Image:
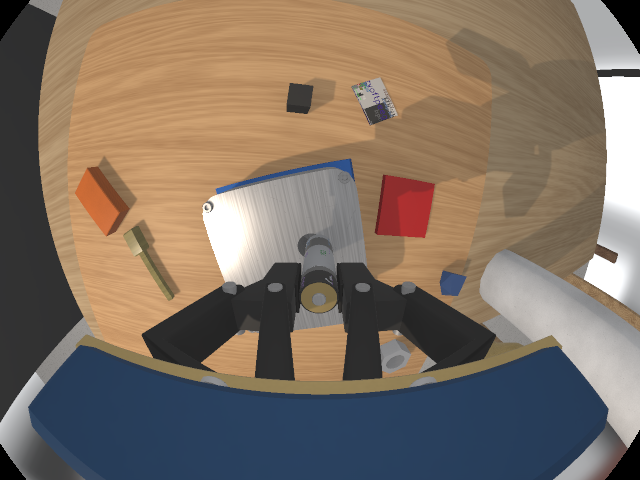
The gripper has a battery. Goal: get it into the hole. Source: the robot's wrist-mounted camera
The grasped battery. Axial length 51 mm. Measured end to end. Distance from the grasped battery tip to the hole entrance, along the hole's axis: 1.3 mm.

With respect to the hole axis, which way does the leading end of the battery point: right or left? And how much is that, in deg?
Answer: 0°
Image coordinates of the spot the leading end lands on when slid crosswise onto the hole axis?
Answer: (311, 247)
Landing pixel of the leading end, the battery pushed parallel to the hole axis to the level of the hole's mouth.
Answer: (319, 245)
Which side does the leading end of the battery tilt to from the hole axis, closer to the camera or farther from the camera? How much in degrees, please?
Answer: 0°
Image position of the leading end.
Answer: (319, 246)
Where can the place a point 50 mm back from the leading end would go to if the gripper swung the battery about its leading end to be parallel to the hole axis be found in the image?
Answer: (318, 298)
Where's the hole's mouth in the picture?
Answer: (311, 246)
